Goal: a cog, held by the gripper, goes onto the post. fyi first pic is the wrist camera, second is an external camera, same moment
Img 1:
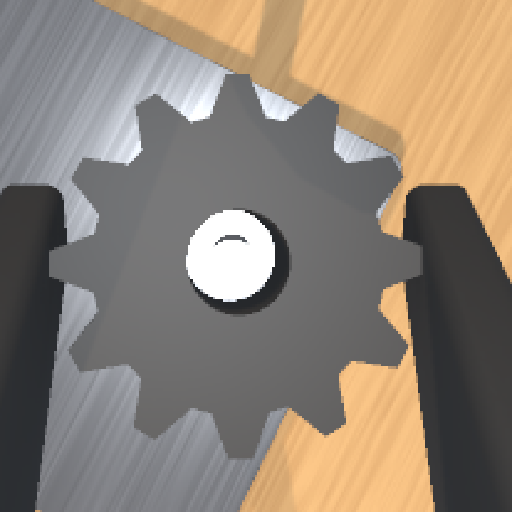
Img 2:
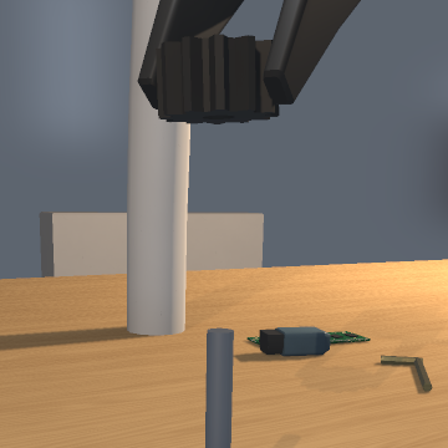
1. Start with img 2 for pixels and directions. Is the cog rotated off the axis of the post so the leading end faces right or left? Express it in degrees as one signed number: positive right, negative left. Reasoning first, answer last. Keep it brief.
Leading end at (218, 117)
10 mm back along its center line: (217, 81)
If it were straight, that would be at (219, 81)
The difference has a component of 1.4 px left
At about 3.44 px/mm, that's 1.4 / 3.44 = 0.4 mm
Its rear end leans asin(0.4 / 10) = 2° that way, so its leading end points right
Answer: 2
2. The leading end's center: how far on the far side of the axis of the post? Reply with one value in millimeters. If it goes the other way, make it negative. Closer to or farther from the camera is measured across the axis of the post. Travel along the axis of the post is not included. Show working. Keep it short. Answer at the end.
Leading end at (218, 117), post at (220, 330)
Gap along the axis ≈ 64.2 mm
Pushed straight on, it lands at (214, 332)
Its miss has a component of 2.1 px towards the camera
Scale that way ≈ 0.58 px/mm
Offset = 2.1 / 0.58 = 3.6 mm
Answer: -3.6
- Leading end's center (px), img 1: (229, 254)
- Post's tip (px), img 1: (232, 267)
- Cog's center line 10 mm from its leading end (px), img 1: (234, 258)
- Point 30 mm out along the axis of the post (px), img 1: (232, 276)
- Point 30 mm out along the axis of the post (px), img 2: (222, 234)
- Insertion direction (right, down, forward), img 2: [-0.02, 0.97, 0.23]
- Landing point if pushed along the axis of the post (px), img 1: (230, 241)
